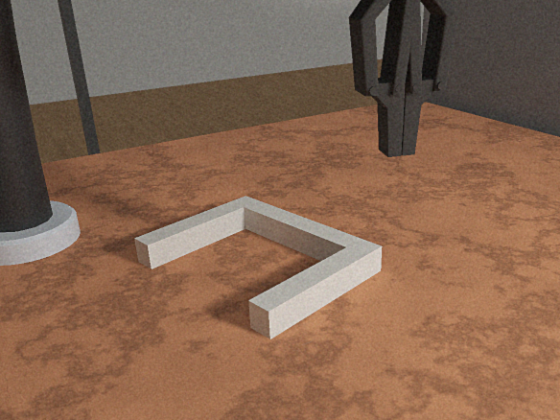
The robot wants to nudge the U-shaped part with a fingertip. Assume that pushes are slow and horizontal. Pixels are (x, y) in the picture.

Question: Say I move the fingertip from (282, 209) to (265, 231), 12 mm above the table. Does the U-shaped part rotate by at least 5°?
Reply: Yes
